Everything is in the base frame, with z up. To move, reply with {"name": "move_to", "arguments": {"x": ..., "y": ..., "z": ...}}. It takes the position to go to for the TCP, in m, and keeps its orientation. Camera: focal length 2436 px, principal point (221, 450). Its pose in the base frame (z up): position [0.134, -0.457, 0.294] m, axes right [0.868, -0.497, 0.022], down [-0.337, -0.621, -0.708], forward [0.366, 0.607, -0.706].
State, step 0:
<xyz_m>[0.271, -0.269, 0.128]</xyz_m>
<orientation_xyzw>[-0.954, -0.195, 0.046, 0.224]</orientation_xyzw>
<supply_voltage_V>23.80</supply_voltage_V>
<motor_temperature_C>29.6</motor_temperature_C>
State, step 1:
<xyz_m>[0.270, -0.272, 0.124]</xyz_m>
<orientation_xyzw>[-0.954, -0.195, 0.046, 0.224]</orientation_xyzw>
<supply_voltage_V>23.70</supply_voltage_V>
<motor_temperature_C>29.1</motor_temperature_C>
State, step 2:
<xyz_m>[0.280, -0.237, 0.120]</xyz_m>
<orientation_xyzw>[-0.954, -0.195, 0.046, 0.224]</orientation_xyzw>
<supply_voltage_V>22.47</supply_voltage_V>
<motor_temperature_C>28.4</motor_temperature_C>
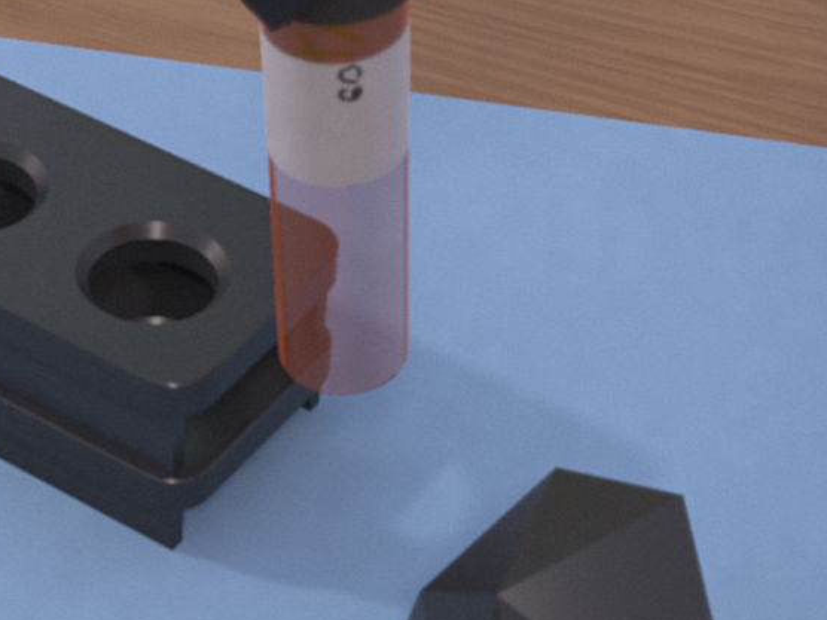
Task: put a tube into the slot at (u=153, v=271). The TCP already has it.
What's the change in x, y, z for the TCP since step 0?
[0.009, 0.032, -0.008]

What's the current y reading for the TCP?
-0.237 m

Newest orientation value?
[-0.954, -0.195, 0.046, 0.224]

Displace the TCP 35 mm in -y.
{"name": "move_to", "arguments": {"x": 0.280, "y": -0.272, "z": 0.120}}
